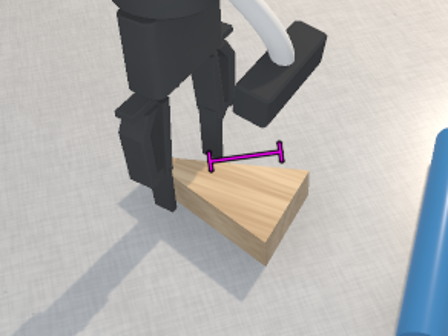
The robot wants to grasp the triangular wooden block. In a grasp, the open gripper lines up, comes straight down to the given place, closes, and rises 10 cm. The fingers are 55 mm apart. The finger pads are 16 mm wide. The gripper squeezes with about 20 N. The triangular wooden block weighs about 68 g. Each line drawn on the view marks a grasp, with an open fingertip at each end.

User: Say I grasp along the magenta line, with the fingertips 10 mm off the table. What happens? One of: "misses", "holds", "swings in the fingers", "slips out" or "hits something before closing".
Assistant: misses
